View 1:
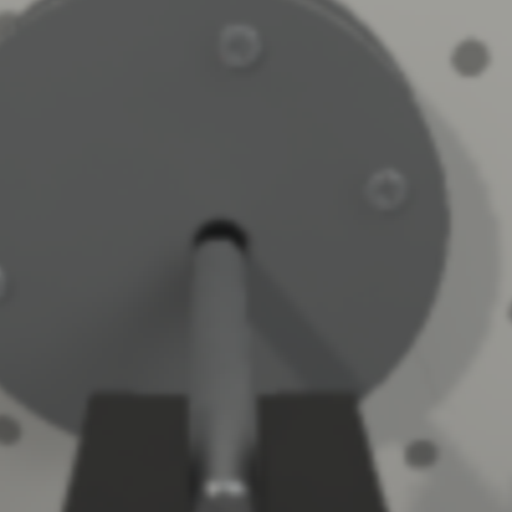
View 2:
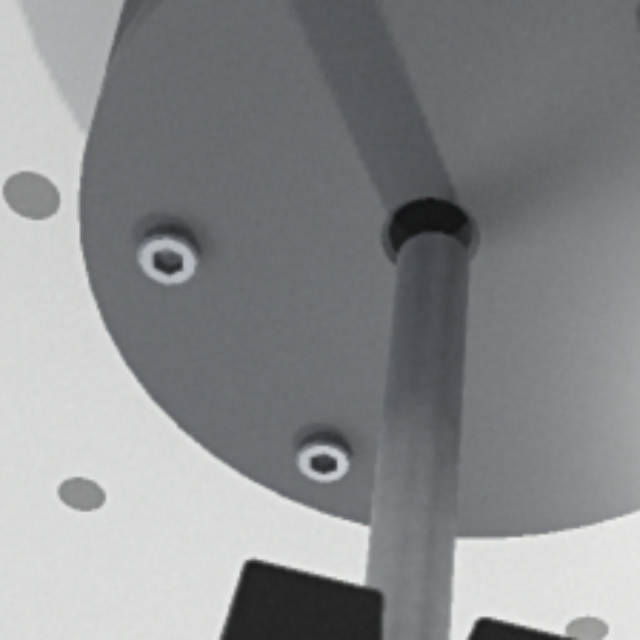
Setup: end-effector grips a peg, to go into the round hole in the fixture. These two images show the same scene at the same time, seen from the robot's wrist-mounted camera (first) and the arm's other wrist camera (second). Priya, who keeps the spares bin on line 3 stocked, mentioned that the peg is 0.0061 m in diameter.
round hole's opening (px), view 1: [220, 248]
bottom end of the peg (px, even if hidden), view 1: [218, 259]
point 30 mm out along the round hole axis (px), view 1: [215, 360]
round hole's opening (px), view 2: [430, 238]
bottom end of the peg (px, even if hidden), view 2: [433, 258]
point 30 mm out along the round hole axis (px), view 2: [422, 490]
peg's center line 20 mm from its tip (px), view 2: [421, 421]
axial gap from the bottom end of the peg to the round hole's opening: 3.0 mm
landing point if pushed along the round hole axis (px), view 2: [434, 236]
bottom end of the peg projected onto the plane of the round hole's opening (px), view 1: [218, 250]
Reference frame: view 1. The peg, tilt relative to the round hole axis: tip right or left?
left
